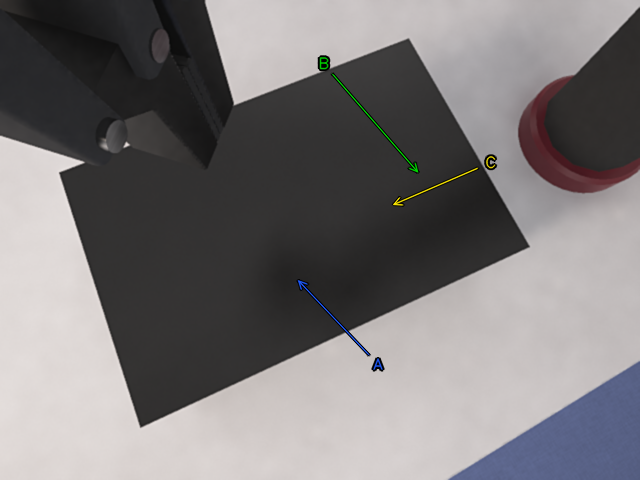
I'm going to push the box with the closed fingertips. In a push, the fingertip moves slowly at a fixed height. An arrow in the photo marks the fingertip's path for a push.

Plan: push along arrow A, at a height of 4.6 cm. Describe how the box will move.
It slides, and turns clockwise by about 10° (seen from above).
